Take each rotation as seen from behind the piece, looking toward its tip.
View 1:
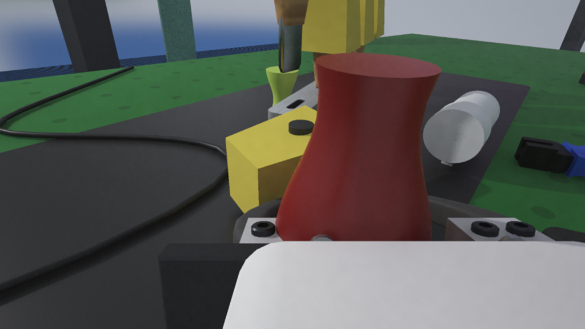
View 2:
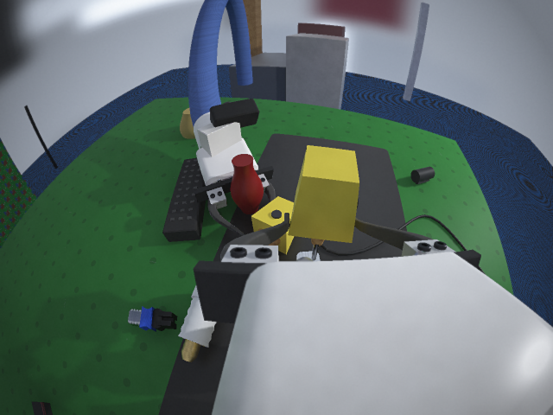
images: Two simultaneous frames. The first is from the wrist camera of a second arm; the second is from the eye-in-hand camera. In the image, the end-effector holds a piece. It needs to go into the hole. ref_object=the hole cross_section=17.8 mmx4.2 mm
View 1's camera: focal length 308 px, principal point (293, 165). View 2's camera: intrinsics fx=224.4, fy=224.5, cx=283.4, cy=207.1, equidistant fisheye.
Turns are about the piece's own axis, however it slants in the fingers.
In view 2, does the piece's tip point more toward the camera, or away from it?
away

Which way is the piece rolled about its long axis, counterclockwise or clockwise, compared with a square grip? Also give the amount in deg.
clockwise, 9°
